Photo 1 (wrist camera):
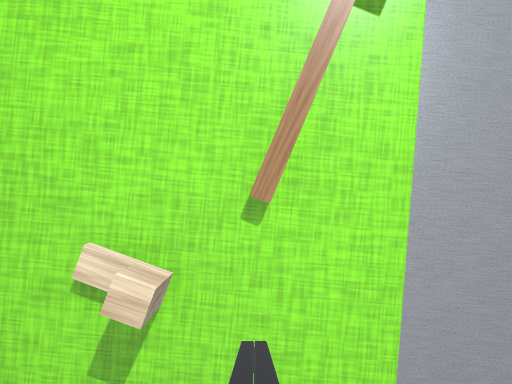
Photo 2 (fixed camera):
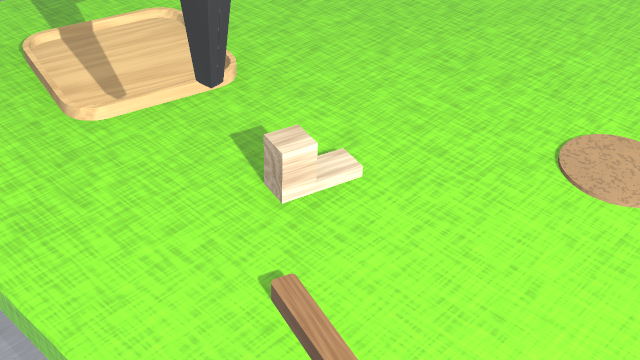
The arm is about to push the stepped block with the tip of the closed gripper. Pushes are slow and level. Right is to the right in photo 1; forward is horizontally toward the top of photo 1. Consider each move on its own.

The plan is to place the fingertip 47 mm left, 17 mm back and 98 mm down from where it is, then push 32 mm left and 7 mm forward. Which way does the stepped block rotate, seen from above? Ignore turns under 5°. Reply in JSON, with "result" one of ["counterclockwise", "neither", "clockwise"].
{"result": "neither"}

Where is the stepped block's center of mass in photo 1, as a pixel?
(131, 285)

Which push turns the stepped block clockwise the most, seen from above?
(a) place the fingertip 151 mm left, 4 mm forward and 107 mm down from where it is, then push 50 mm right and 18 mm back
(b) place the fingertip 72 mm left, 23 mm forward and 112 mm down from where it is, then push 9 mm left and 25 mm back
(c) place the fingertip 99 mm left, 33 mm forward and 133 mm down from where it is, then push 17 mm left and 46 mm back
(b)

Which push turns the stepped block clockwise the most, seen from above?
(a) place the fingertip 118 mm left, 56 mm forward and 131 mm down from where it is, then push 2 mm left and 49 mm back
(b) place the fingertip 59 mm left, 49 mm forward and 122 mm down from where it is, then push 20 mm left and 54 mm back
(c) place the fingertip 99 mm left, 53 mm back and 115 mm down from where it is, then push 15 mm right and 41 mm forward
(b)

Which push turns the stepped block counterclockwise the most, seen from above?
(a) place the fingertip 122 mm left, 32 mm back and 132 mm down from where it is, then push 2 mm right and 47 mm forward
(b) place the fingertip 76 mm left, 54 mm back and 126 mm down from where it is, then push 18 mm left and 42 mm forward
(b)

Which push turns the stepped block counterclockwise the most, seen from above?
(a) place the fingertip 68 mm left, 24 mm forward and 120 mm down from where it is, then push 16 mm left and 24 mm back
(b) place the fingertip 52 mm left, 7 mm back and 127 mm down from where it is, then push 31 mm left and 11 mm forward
(b)
